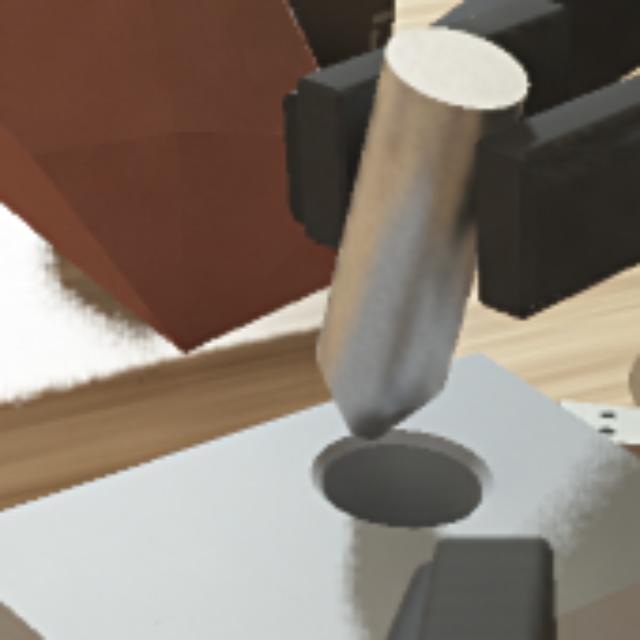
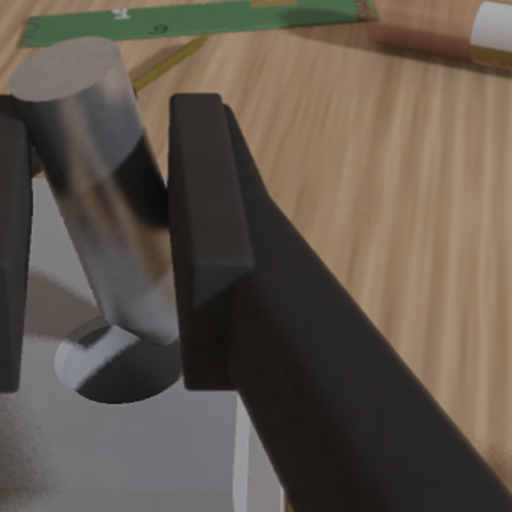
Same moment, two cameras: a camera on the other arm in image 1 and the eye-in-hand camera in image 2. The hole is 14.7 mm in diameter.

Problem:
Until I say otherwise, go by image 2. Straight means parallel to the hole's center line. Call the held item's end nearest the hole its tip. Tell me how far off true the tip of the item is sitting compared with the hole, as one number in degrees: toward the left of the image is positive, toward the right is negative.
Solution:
-10°

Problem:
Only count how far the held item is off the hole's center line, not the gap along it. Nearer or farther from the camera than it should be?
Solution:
nearer

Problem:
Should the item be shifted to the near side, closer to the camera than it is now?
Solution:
No

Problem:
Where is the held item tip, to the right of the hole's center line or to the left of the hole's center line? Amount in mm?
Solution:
right, 5.2 mm

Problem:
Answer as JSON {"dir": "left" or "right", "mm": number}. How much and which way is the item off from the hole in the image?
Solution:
{"dir": "right", "mm": 5.2}

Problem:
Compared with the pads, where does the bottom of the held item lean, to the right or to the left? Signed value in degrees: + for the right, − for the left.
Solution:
17

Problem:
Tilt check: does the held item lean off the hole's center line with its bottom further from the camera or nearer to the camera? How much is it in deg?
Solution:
further, 1°

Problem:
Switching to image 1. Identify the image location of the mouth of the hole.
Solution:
[403, 477]

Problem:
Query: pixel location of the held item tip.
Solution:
[365, 427]

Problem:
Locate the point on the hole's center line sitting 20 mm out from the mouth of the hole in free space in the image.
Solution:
[417, 282]

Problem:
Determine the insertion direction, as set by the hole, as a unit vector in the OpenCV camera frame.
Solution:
[-0.14, 0.78, 0.60]

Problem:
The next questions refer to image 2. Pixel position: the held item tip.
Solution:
[163, 335]

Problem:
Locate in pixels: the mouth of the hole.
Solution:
[122, 355]

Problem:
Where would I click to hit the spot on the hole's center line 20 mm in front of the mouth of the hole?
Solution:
[103, 220]

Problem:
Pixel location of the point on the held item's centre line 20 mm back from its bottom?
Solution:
[115, 205]

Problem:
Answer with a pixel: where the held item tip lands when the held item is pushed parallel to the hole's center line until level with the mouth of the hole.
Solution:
[165, 353]

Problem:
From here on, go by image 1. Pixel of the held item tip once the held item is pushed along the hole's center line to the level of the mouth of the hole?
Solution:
[364, 452]
